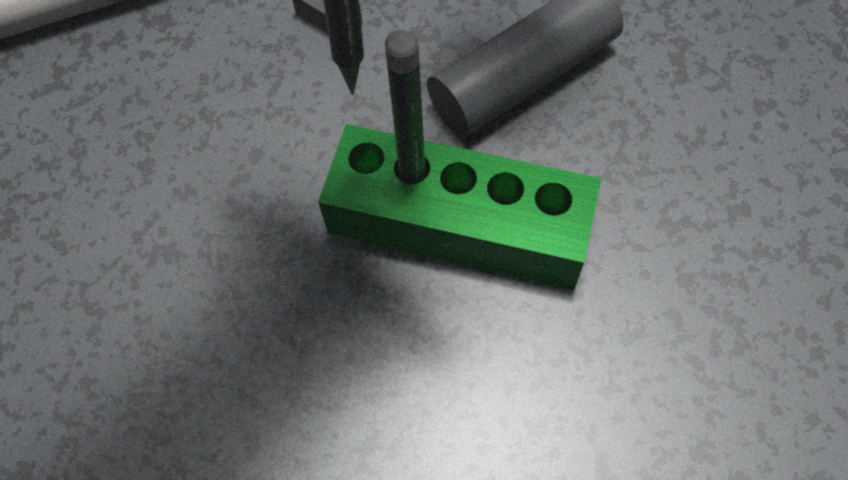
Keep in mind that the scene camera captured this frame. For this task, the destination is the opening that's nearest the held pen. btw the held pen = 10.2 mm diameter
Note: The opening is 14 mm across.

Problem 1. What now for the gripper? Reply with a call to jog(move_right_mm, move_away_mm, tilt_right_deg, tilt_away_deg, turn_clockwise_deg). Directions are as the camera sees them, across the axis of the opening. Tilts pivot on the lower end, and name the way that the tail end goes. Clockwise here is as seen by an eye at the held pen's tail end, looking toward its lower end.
jog(0.7, 0.7, -2, 0, 0)
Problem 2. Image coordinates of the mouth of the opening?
(366, 158)
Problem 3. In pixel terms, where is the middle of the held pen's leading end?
(352, 93)
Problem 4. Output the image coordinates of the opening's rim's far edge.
(363, 142)
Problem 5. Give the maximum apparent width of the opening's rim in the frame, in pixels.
37 px
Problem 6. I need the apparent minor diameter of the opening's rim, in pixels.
31 px
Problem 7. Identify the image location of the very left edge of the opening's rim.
(348, 161)
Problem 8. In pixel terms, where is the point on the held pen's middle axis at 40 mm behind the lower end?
(342, 12)
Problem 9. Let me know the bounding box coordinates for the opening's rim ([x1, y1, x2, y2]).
[348, 142, 384, 173]
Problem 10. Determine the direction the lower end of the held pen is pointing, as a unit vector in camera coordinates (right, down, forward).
[0.00, 0.42, 0.91]
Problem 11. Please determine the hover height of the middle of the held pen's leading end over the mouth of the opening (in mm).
43.1 mm
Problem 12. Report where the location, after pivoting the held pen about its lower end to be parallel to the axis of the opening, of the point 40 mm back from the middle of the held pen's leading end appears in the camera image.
(338, 13)
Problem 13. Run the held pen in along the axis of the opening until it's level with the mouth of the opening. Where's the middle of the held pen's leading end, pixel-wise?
(364, 159)
